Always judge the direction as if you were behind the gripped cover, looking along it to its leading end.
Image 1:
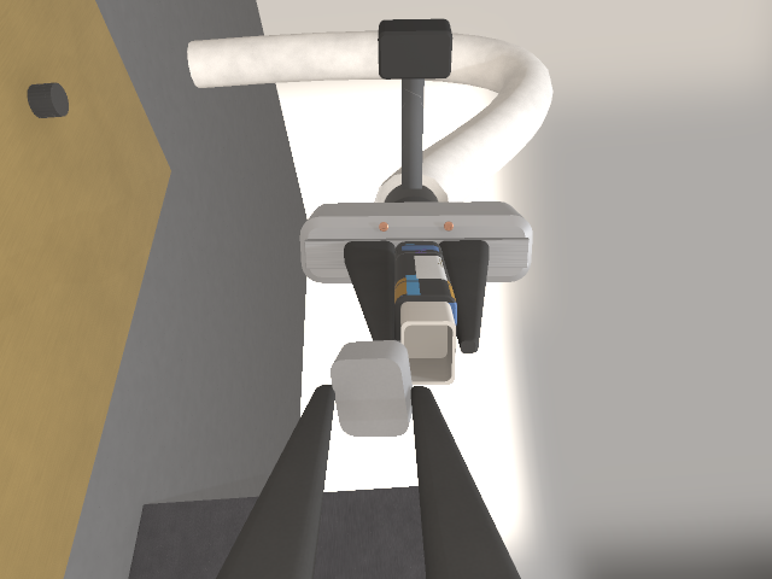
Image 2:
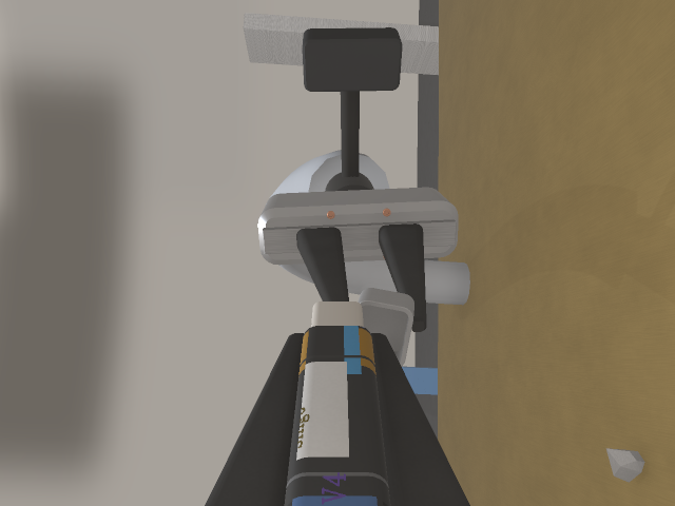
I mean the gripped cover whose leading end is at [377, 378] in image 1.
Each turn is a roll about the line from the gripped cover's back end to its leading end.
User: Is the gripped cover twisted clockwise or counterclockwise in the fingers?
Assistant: counterclockwise
